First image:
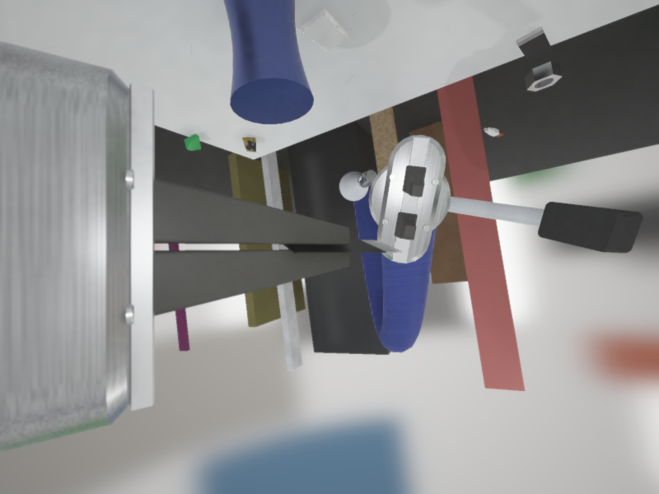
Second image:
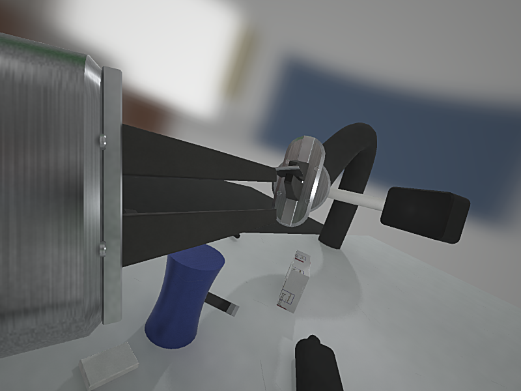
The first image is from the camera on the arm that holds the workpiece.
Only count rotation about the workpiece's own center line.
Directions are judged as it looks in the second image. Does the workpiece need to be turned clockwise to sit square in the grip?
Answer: yes
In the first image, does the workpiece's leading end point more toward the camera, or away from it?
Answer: away
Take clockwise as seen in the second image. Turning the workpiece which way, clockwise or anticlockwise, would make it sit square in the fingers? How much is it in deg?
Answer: clockwise, 17 deg
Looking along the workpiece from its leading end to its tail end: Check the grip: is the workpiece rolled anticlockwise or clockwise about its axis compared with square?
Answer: anticlockwise
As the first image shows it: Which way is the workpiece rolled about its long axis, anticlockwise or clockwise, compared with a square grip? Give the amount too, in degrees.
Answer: clockwise, 17 deg
